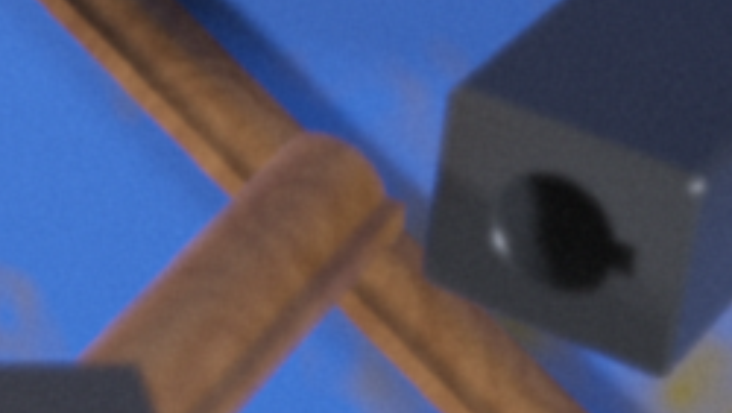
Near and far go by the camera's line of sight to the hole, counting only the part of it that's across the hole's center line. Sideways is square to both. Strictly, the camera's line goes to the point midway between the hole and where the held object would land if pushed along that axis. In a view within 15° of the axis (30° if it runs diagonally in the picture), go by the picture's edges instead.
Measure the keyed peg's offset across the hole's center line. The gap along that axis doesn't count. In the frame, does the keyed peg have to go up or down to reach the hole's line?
It has to go down in the frame.
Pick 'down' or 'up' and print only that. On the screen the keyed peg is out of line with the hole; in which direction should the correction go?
down
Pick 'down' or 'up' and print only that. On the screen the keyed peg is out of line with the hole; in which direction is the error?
up
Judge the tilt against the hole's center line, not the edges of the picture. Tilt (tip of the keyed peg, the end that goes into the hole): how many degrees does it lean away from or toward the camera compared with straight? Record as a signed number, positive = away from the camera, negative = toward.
-6°
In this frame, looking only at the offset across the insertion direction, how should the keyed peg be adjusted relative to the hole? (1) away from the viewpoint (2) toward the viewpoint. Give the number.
2
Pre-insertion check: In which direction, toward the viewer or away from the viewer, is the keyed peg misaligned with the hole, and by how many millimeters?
Away from the viewer, 9 mm
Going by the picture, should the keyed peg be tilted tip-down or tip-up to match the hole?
tip-down
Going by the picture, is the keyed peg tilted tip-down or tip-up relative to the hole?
tip-up
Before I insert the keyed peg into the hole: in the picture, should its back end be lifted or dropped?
Lifted
